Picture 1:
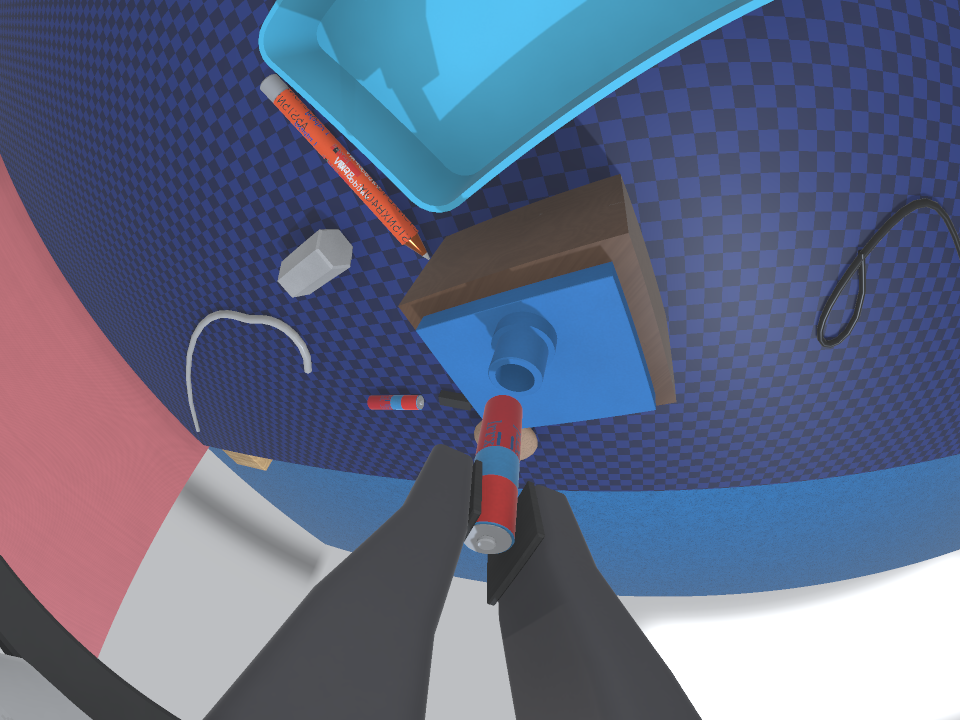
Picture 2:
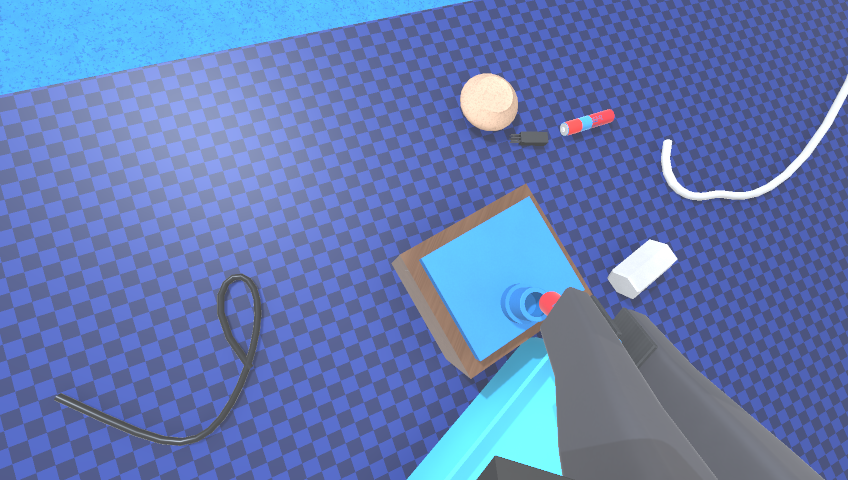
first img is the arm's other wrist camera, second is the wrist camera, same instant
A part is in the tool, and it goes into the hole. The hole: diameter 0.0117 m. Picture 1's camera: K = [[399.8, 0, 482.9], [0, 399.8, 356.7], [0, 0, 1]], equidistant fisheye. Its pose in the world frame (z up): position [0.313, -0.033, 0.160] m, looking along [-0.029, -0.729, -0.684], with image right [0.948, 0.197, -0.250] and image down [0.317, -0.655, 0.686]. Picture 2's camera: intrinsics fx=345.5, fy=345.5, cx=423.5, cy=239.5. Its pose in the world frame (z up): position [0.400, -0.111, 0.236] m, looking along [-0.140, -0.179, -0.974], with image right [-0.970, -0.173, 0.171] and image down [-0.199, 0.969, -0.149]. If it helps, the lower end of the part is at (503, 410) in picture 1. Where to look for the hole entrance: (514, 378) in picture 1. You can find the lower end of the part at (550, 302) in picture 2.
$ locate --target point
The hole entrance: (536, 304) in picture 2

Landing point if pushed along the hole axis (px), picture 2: (537, 301)
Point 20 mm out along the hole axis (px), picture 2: (559, 306)
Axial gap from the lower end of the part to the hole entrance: 11.3 mm
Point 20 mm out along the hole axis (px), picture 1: (499, 434)

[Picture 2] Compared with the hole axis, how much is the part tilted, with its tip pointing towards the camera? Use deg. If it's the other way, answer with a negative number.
-6

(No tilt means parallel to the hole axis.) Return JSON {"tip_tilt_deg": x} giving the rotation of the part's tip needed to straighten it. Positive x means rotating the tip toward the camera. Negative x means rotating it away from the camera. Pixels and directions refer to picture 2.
{"tip_tilt_deg": 6}
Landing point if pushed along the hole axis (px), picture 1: (511, 380)

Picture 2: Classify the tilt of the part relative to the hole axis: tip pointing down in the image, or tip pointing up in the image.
Up

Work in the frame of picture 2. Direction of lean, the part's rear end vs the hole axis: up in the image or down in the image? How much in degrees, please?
Down, 18 deg
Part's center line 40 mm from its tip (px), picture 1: (488, 524)
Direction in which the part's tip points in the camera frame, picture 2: [-0.04, -0.16, 0.99]

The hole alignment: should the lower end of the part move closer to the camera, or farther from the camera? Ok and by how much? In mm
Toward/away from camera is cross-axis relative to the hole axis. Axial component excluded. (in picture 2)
Closer, 0.7 mm
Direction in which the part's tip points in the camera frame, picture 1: [0.11, -0.45, 0.88]
